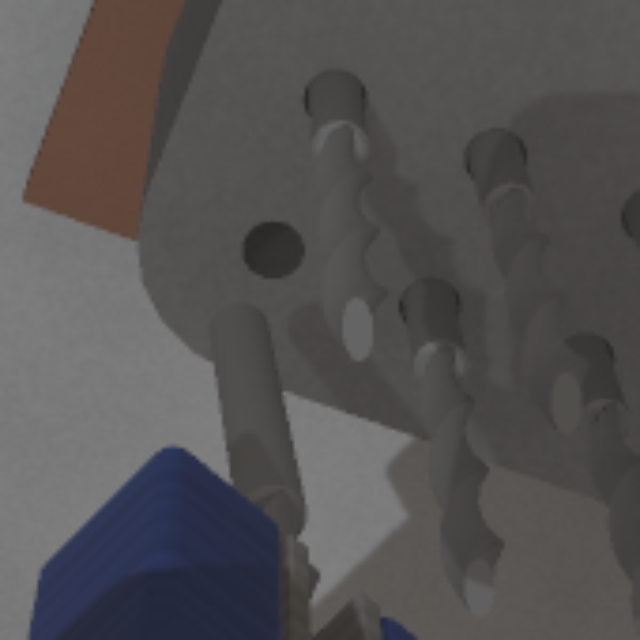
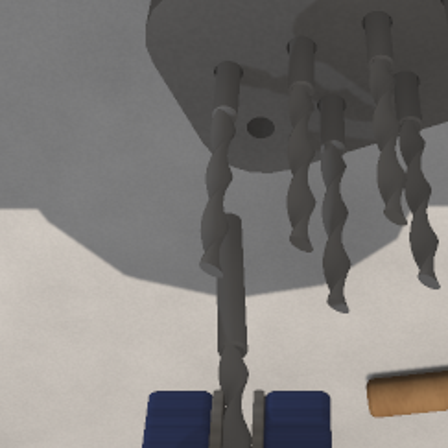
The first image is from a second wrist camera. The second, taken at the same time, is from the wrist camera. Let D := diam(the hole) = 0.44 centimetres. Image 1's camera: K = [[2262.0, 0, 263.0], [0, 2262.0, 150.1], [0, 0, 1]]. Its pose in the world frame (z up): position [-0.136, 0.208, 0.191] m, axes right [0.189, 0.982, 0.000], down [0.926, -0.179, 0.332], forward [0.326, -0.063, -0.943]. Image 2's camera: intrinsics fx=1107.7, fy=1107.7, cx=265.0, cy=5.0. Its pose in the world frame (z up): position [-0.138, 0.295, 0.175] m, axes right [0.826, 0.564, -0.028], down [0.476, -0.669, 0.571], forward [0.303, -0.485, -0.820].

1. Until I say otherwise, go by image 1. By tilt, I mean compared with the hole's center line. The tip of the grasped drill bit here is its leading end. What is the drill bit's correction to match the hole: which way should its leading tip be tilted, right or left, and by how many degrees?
Right, 5 degrees
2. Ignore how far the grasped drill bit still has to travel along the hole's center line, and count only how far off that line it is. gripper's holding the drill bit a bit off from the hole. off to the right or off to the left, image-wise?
to the left
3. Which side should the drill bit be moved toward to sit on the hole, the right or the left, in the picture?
right
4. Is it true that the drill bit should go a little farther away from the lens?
Yes
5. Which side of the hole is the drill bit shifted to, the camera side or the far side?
The camera side, 3.3 mm.
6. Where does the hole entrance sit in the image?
[273, 250]
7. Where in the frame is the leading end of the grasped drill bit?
[238, 327]
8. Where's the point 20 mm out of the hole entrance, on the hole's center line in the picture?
[274, 369]
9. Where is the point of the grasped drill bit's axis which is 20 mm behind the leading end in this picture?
[267, 486]
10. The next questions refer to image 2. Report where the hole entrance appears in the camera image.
[260, 127]
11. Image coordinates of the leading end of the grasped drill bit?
[228, 220]
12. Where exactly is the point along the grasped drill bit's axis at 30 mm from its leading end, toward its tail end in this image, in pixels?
[234, 397]
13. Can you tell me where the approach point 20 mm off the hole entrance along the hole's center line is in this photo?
[256, 220]
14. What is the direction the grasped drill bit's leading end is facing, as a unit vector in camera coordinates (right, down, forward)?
[-0.05, -0.53, 0.84]
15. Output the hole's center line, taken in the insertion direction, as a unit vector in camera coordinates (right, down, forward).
[0.03, -0.57, 0.82]
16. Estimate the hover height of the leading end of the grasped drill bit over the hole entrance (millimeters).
20.9 mm
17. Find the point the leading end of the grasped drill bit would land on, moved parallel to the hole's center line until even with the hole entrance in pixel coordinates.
[235, 123]
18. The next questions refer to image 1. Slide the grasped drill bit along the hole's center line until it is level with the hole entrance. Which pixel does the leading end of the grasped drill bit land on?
[241, 206]
